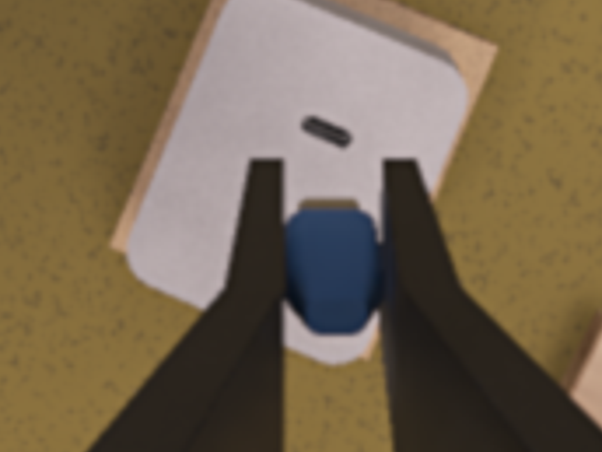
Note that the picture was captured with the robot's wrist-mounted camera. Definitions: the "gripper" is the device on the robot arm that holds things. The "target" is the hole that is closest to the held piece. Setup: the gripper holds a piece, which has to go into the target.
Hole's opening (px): (326, 131)
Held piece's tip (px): (329, 205)
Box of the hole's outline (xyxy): [300, 115, 352, 148]
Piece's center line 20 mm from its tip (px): (334, 293)
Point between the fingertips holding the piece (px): (332, 244)
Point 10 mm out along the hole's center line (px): (324, 144)

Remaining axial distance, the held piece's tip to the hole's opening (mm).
Hard to tell from nearly end-on: roughly 25 to 49 mm. A side view would settle it.
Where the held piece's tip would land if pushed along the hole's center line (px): (337, 136)
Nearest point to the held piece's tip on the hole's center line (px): (315, 200)

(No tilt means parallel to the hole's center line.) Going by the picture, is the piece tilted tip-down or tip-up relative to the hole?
tip-up

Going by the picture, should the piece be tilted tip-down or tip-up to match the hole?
tip-down

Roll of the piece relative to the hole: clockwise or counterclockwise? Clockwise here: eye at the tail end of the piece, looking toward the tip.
Counterclockwise

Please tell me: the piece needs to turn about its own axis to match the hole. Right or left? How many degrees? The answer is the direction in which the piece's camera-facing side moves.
Right, 22 degrees

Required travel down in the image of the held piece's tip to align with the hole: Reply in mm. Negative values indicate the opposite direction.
-0.7
